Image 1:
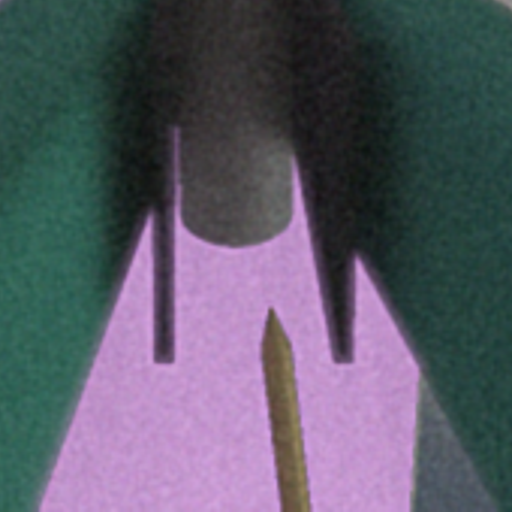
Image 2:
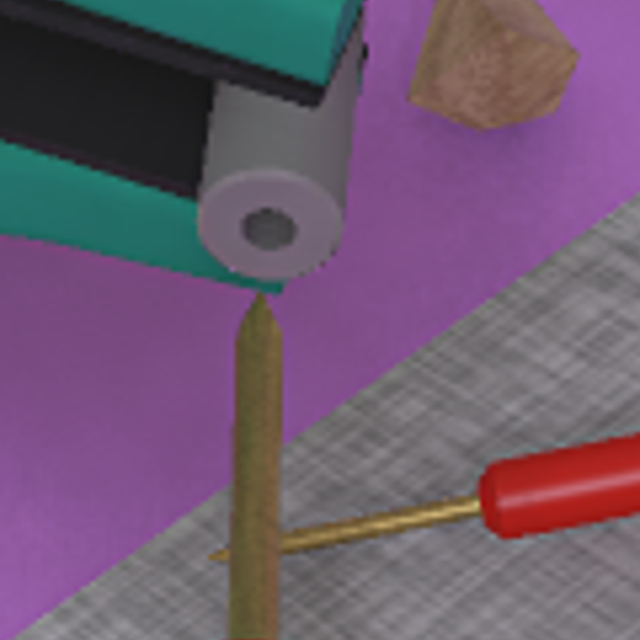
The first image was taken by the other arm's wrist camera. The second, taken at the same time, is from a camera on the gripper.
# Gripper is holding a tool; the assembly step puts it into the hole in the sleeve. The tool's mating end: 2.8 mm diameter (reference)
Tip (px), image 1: x=271, y=308
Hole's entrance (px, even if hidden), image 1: x=236, y=216
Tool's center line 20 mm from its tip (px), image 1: x=293, y=489
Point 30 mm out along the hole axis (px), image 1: x=239, y=510
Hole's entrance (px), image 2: x=268, y=229
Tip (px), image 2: x=260, y=294
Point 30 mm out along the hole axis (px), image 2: x=223, y=587
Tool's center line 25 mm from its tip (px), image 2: x=254, y=581
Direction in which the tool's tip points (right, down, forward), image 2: [0.04, -0.74, 0.68]
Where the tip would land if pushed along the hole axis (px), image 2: x=272, y=195
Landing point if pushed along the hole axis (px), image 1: x=270, y=216

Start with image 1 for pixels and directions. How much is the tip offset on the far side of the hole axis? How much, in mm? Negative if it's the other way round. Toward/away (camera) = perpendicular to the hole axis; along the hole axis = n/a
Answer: 0

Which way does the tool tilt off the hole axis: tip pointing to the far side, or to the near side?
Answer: Near side

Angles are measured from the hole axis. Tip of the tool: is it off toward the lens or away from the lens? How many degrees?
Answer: Toward the lens, 4°

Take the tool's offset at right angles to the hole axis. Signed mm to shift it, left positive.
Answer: 3 mm

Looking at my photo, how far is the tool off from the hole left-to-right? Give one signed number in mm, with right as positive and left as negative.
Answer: +3 mm
